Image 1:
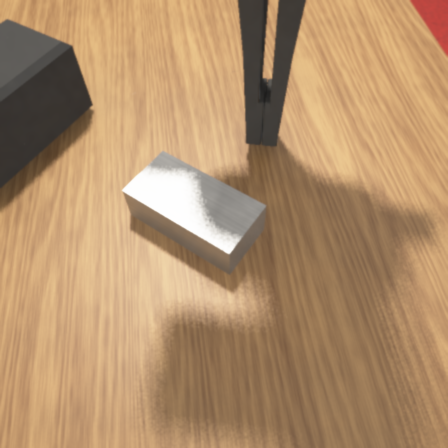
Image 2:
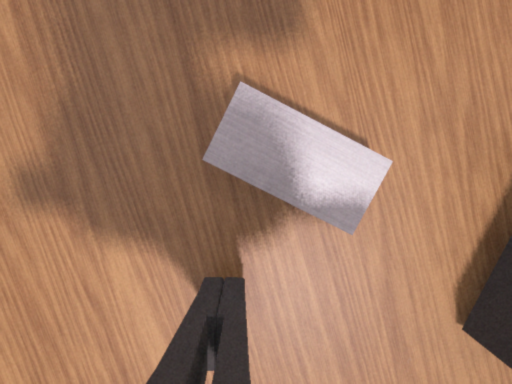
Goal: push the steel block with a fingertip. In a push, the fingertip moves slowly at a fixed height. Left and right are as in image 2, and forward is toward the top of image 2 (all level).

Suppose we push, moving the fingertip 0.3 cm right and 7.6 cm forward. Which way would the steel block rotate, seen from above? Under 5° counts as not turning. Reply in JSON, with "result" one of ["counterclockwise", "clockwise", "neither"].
{"result": "clockwise"}

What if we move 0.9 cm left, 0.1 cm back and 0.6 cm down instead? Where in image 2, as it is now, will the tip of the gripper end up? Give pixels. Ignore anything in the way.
(202, 295)

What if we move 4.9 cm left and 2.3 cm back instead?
(100, 357)
